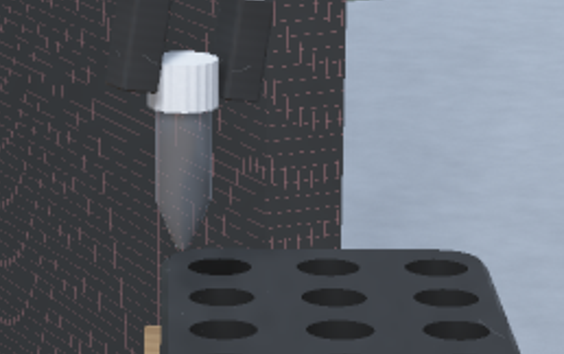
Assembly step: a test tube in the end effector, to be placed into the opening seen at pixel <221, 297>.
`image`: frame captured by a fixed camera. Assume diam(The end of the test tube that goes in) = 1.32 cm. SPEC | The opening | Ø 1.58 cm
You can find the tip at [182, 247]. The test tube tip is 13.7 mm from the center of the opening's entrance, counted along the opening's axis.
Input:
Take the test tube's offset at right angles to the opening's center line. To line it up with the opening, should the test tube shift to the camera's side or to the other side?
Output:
the other side
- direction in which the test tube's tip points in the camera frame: [-0.02, 0.94, 0.34]
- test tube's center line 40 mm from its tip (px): [183, 79]
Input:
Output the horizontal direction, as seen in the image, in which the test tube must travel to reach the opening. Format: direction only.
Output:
right
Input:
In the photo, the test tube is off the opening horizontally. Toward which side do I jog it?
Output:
The right side
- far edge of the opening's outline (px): [221, 287]
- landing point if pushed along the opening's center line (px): [182, 302]
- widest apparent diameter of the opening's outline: 66 px
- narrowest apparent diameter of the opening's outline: 18 px
